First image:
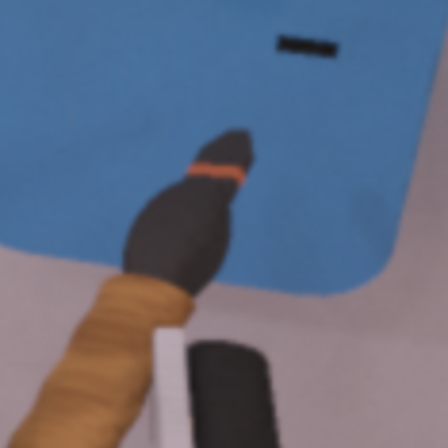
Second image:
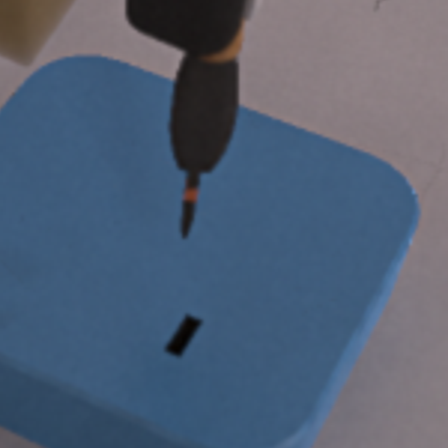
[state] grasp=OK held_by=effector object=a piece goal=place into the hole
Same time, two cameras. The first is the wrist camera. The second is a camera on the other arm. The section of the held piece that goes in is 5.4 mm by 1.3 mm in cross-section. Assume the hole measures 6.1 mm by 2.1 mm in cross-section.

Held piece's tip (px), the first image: (240, 131)
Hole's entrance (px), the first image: (307, 47)
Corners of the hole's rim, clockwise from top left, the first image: (277, 34), (339, 42), (336, 59), (275, 51)
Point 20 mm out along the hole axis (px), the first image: (290, 184)
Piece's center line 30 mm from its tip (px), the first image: (105, 371)
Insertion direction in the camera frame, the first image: [0.19, -0.67, 0.72]
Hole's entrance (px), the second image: (183, 335)
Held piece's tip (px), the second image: (184, 233)
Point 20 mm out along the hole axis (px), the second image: (207, 209)
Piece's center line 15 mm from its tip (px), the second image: (204, 104)
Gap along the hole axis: 9.7 mm
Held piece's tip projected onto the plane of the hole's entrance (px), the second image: (174, 292)
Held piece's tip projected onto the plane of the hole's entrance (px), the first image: (250, 68)
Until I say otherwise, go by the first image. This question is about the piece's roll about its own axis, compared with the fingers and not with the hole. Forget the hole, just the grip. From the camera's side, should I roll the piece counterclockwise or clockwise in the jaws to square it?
clockwise
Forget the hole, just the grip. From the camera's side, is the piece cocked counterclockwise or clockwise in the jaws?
counterclockwise
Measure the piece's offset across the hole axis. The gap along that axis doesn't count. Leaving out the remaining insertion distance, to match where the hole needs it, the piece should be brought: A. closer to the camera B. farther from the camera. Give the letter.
A
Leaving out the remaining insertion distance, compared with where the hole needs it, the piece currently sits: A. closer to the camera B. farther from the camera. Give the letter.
B
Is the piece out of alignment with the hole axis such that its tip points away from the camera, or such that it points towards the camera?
Towards
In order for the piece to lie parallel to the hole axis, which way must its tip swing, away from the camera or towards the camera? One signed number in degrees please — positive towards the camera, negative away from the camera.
-6
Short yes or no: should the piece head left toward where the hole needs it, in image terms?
No
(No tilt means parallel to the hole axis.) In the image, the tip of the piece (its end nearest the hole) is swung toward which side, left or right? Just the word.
right
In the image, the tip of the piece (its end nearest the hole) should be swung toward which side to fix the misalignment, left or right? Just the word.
left
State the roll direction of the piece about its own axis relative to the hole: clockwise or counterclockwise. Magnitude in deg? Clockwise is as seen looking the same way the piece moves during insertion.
Counterclockwise, 21°
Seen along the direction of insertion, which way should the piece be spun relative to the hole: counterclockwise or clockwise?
It should be spun clockwise.
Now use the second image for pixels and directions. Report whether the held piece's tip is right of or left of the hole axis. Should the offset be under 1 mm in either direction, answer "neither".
Left
